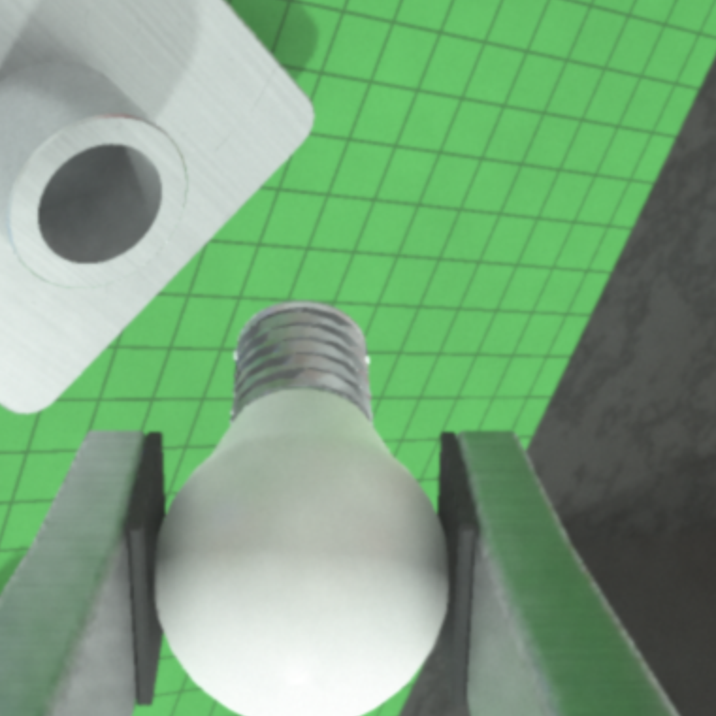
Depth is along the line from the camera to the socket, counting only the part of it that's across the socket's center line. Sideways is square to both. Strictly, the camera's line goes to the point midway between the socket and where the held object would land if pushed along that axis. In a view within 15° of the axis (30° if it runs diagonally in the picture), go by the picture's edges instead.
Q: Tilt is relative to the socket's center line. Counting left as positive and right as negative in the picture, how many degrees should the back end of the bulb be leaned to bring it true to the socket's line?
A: -27°
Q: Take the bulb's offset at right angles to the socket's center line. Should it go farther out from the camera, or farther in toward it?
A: Farther in toward the camera, 11 mm.
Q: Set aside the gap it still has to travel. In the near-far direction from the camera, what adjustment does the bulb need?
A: Move it nearer the camera.
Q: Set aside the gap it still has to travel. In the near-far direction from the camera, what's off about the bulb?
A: It's too far from the camera.
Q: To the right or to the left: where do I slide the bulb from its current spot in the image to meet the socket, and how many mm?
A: To the left, 6 mm
